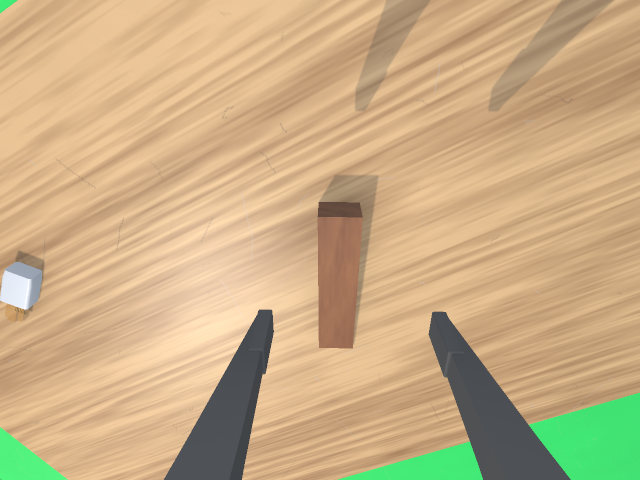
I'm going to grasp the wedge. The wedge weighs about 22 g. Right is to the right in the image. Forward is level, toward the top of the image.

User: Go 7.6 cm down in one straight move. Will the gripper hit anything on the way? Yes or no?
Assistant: No
